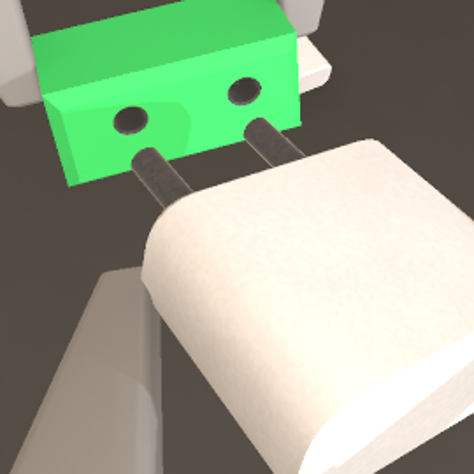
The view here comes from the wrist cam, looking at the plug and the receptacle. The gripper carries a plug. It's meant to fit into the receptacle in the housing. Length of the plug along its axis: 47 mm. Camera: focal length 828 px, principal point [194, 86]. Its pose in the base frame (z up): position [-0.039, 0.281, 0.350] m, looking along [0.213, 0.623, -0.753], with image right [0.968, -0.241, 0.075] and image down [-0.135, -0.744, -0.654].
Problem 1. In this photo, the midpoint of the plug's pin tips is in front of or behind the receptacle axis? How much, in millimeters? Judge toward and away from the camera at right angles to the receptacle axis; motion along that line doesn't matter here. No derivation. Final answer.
In front, 6 mm
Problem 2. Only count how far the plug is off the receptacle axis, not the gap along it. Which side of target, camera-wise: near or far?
Near.
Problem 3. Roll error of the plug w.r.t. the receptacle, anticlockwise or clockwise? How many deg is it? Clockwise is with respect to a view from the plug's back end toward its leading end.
Clockwise, 16°
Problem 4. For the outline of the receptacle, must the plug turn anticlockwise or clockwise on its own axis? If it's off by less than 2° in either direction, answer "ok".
Anticlockwise
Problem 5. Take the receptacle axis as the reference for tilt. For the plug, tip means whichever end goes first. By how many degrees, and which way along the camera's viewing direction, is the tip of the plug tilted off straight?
7° toward the camera
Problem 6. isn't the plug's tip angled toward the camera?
yes
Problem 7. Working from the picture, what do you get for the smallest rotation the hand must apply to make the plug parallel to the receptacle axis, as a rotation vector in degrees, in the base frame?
[-1, -4, -17]
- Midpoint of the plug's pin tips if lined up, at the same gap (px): [213, 167]
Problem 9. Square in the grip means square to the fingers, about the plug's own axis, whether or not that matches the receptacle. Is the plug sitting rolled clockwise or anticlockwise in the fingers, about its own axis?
Clockwise
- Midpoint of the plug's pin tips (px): [200, 142]
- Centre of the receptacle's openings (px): [188, 106]
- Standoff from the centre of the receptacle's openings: 15 mm
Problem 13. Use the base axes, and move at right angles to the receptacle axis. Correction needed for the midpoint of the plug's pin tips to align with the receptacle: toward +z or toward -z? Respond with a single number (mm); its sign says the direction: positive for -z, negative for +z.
5
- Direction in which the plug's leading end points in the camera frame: [-0.54, -0.53, 0.66]
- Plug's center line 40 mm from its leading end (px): [395, 348]
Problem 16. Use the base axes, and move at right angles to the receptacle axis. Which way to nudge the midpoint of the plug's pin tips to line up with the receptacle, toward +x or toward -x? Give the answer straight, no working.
+x
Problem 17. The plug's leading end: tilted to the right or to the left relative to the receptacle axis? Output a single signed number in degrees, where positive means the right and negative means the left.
-17
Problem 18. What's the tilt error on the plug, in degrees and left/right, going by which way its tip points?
17° left
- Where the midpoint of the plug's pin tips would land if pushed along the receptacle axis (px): [175, 81]
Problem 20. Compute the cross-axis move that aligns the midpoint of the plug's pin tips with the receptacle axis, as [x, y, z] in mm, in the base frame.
[2.1, -1.2, -5.1]
